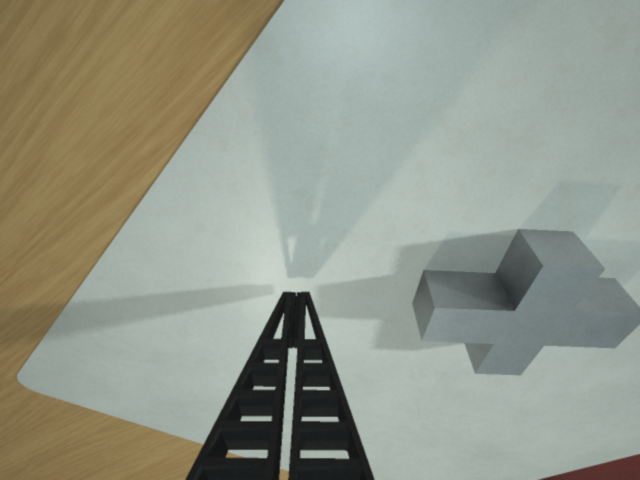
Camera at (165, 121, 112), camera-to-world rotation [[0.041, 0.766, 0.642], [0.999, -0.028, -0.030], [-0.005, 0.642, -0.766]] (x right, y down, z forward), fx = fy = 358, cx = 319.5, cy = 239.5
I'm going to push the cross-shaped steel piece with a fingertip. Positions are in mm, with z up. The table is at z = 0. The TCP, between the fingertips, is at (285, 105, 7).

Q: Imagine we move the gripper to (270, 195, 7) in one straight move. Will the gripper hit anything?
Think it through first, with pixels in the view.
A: Path of the gripper's tip: (296, 296) to (514, 267)
Height above the table: 7 mm to 7 mm
After 48 mm, a finger hits the cross-shaped steel piece at (433, 314).
Answer: Yes

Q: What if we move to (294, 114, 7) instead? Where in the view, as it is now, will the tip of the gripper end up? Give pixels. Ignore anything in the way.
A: (318, 309)

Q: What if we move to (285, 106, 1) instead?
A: (299, 286)

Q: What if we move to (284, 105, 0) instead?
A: (297, 283)

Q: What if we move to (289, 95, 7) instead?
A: (274, 303)

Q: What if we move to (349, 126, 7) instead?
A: (343, 372)

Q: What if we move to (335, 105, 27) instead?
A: (303, 395)
